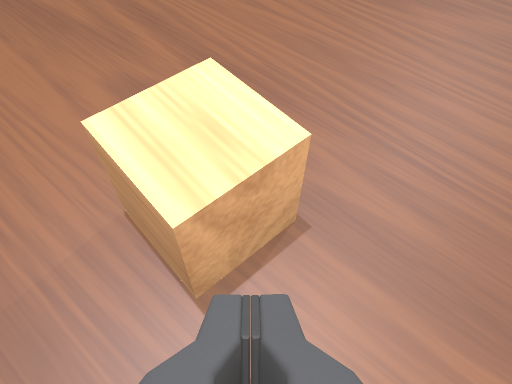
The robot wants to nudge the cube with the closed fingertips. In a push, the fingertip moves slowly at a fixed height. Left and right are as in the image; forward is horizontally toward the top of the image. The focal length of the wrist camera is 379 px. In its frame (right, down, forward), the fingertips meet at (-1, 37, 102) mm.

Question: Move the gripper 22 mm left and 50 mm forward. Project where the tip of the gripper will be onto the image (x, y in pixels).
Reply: (188, 180)

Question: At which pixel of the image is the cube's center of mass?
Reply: (203, 178)

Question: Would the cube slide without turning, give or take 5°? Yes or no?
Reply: No

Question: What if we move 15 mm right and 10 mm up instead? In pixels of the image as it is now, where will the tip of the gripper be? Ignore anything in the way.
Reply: (309, 317)

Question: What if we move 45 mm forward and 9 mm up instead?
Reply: (251, 175)
